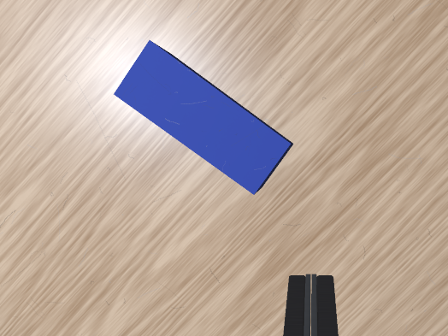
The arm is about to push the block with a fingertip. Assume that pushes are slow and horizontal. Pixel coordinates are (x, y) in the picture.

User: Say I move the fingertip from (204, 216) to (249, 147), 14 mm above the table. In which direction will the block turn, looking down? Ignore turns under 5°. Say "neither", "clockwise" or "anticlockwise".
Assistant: anticlockwise
